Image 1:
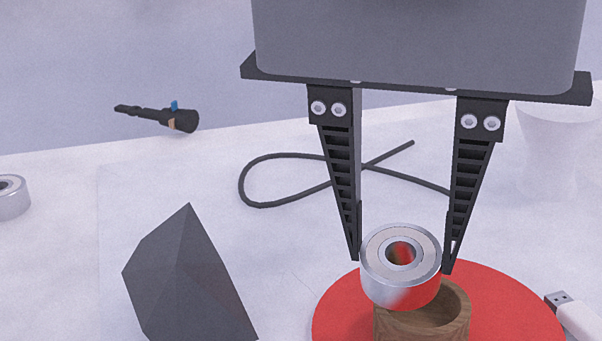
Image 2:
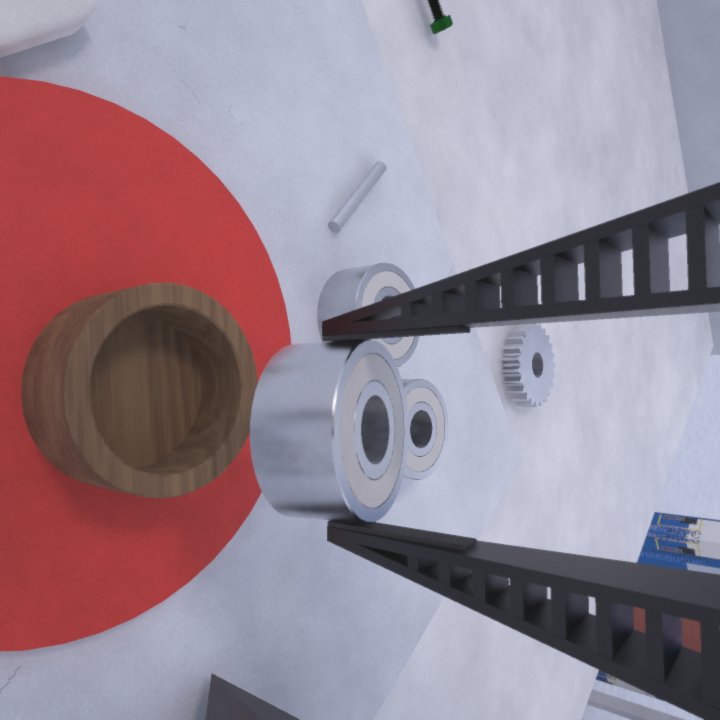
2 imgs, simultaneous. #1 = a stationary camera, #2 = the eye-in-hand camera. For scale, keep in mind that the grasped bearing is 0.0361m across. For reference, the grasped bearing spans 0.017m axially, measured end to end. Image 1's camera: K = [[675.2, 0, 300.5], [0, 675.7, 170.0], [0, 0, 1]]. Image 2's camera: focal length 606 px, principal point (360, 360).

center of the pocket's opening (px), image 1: (422, 301)
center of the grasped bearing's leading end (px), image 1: (400, 277)
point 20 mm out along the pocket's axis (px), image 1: (424, 267)
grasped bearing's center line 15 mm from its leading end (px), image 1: (400, 256)
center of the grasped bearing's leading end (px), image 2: (300, 429)
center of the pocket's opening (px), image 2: (174, 389)
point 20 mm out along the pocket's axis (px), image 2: (230, 389)
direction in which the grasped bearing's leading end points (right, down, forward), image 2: [-0.90, 0.05, 0.43]
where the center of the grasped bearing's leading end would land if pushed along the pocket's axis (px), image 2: (231, 424)
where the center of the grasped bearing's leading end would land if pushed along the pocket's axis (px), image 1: (398, 318)
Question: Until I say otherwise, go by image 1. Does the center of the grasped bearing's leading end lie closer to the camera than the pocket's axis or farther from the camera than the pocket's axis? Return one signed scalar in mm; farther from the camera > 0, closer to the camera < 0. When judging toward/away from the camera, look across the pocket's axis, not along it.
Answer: -13.8
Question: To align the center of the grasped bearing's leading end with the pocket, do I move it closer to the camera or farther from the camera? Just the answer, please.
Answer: farther
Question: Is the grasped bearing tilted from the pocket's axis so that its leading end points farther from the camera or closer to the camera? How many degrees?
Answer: farther, 16 degrees
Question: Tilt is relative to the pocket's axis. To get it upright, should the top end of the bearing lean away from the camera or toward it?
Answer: away
